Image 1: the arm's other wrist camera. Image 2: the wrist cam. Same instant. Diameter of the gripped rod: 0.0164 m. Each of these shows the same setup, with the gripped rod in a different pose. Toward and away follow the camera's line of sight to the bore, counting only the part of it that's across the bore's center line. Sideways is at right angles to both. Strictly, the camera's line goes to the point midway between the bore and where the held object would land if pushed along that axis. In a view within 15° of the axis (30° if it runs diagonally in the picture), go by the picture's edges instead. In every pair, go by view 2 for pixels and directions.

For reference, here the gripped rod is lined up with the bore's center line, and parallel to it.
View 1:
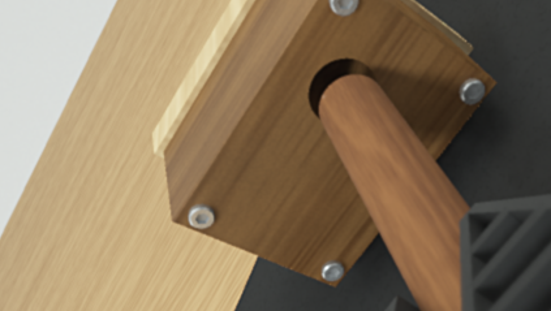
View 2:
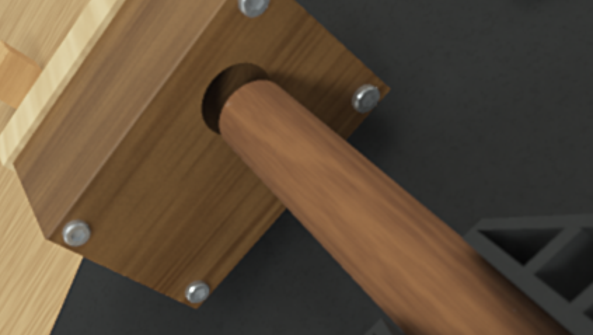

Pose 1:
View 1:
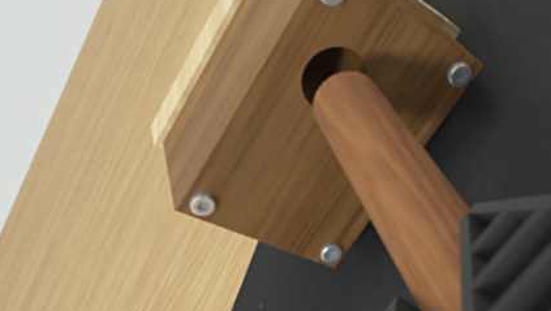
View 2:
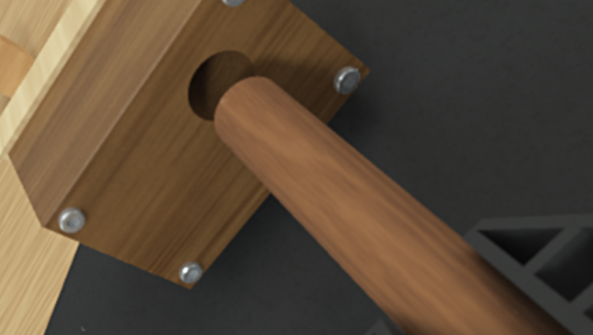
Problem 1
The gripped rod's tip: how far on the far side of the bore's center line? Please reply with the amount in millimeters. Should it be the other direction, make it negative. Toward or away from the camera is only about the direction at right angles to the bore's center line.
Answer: -2
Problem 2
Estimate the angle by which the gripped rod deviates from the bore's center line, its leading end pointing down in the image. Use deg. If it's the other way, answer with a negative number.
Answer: 0
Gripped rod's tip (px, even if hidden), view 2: (244, 108)
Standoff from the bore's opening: 15 mm

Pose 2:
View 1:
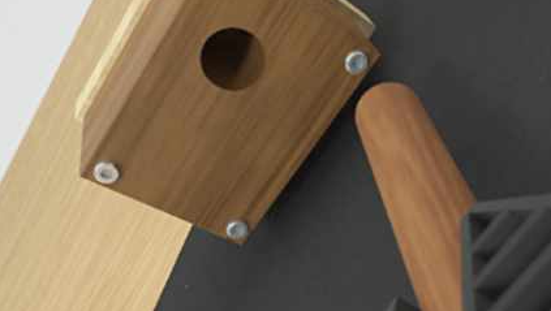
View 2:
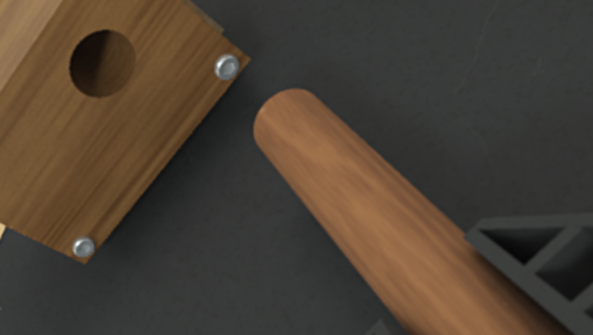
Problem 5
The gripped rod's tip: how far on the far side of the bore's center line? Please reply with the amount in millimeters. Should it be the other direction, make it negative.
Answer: 24
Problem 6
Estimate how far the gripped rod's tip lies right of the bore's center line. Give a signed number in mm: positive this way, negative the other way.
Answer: 22
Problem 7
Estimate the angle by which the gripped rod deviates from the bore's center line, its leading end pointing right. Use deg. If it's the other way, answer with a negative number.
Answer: 3
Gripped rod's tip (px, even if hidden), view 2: (285, 120)
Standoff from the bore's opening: 37 mm

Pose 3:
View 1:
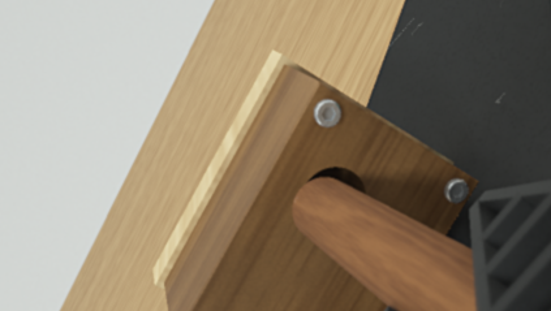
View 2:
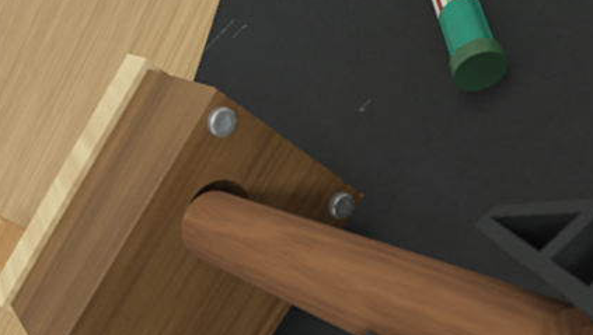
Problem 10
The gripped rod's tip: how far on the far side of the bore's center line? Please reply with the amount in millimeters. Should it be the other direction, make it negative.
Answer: -3
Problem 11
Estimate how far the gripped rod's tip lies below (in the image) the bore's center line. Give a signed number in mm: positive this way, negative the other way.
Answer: 3
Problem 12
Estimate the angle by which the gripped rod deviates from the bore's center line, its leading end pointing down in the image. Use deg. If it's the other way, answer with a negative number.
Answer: 6
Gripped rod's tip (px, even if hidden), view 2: (207, 223)
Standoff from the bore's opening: 2 mm

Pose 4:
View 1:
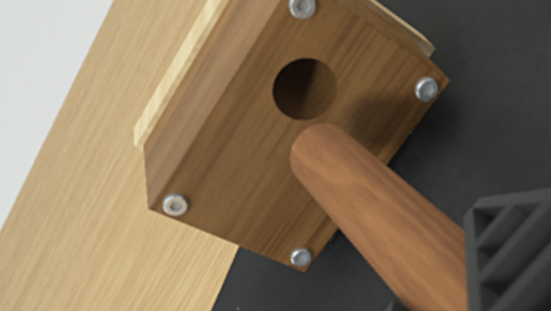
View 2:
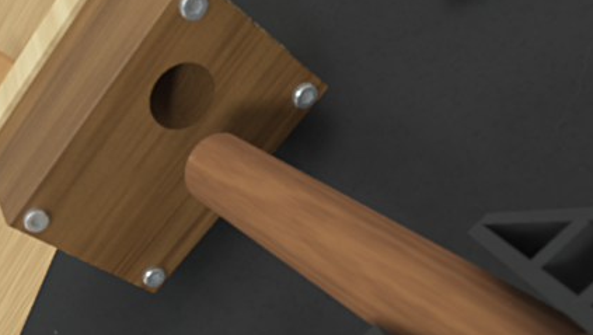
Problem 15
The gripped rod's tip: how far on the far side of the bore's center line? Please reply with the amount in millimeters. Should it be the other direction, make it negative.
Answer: 3
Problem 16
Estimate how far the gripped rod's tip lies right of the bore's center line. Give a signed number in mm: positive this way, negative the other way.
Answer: -6
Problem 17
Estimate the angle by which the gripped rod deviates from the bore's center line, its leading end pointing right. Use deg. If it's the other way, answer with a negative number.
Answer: -10
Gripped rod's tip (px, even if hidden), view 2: (211, 165)
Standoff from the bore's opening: 24 mm

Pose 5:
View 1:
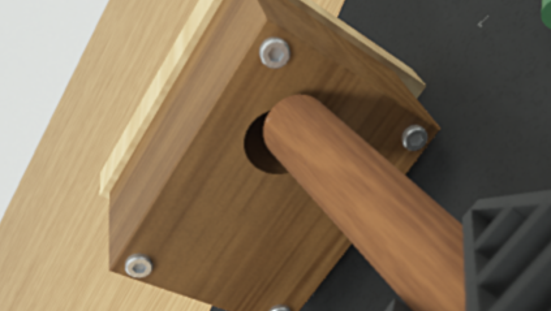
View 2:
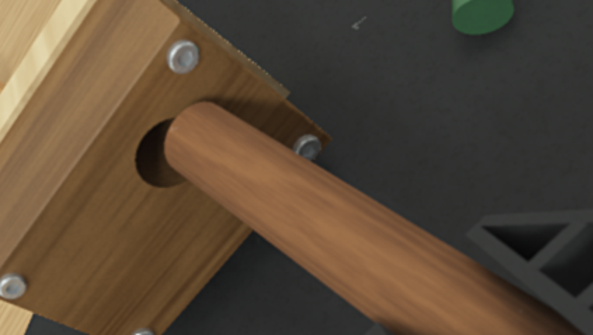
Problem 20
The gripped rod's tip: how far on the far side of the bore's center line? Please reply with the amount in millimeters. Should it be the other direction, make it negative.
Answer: -2
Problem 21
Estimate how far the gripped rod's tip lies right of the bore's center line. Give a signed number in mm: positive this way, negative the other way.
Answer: 6
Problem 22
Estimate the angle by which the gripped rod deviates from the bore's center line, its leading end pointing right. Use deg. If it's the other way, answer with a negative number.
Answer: -10
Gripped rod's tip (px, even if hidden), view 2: (191, 134)
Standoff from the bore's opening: 3 mm
